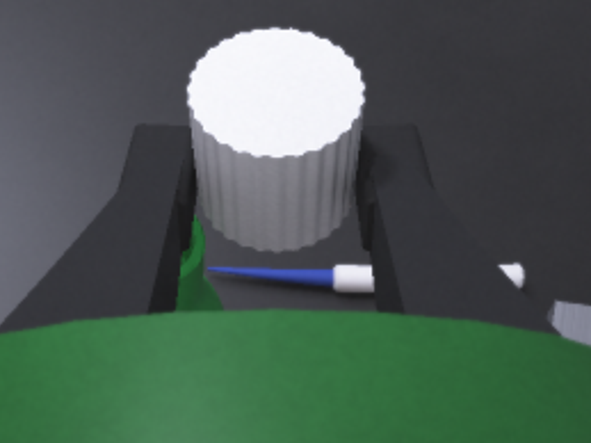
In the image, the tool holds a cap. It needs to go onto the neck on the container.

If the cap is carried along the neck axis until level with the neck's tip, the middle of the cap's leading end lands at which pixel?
(272, 210)
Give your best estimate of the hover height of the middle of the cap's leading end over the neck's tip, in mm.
6.8 mm
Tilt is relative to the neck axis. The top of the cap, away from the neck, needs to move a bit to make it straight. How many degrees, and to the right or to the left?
5° to the right
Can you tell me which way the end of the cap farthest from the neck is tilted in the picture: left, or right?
Left
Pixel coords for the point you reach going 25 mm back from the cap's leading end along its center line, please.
(276, 95)
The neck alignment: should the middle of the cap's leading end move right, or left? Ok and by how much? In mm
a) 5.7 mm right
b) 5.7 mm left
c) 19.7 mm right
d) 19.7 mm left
d
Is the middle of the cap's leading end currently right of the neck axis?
Yes
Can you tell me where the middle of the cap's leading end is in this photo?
(276, 189)
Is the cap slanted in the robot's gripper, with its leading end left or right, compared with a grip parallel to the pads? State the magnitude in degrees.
0°
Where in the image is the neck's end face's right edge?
(205, 243)
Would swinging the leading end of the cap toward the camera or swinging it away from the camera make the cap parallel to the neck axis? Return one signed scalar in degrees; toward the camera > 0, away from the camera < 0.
1
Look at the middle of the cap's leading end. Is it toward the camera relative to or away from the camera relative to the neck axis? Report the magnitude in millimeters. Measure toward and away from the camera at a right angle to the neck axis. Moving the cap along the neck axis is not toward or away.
Away, 7.4 mm
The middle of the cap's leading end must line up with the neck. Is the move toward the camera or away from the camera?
Toward
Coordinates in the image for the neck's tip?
(147, 237)
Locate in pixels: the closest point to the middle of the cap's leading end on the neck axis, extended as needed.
(146, 216)
